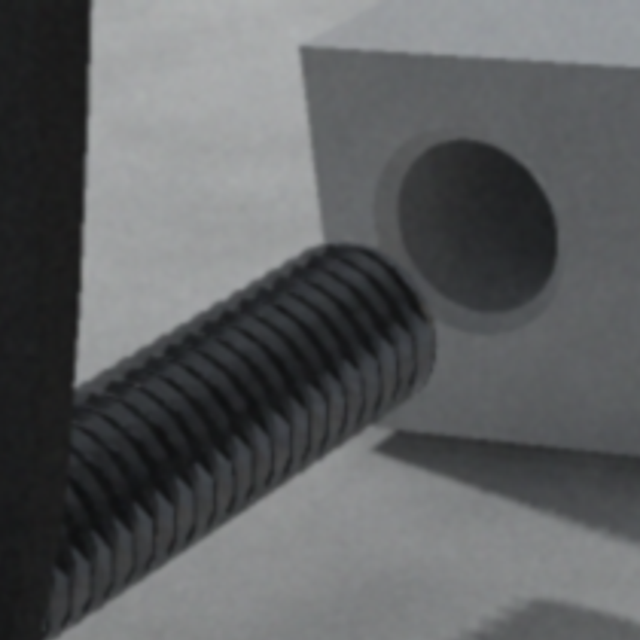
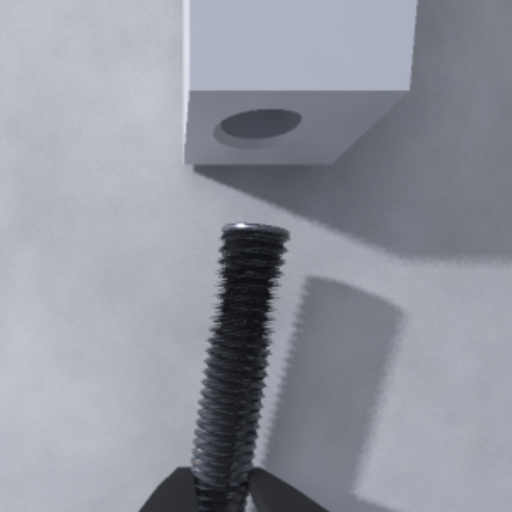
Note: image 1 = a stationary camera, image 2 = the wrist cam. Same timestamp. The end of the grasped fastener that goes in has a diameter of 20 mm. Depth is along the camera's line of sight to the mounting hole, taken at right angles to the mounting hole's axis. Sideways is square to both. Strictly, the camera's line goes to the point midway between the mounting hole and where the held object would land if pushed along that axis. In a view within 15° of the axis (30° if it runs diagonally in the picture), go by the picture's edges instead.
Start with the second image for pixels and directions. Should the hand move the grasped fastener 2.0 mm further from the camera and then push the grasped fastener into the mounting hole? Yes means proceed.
No. That move goes the wrong way. Tilt the grasped fastener's back end 7° to the right, pivoting on its tip. Shift the grasped fastener 2.0 mm nearer to the camera. Then slide it straight in.
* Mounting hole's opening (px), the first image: (469, 232)
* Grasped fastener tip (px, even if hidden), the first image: (366, 319)
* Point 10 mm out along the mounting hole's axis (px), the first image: (427, 260)
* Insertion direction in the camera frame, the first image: [0.38, -0.43, 0.82]
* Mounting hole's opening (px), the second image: (260, 131)
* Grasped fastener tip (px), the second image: (255, 229)
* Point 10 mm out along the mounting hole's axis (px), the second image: (258, 171)
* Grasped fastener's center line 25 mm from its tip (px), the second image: (242, 319)
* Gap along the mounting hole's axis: 24.4 mm
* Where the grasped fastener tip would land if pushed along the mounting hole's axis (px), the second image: (258, 134)
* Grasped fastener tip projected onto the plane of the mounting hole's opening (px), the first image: (471, 249)
